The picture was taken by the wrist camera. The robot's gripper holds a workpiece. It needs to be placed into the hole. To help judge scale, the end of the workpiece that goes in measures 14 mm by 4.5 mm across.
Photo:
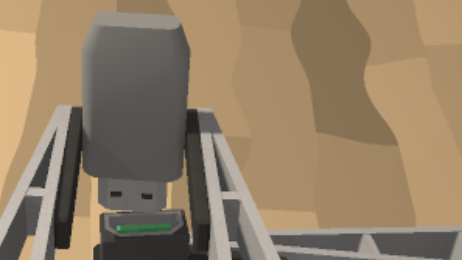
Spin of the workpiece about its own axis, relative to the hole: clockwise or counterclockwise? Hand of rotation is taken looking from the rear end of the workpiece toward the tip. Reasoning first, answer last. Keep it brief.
Across its tip, its midline runs from (97, 202) to (166, 206)
Matched to the hole, that would run from (97, 206) to (166, 203)
So it's rolled about 10° clockwise
Answer: clockwise
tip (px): (132, 204)
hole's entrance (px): (144, 223)
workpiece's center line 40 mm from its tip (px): (136, 29)
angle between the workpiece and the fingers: 90°
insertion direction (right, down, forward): [-0.02, 0.91, 0.42]
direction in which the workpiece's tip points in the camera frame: [-0.02, 0.91, 0.42]
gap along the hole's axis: 5.7 mm
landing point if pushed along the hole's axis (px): (131, 226)
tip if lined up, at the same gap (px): (144, 202)
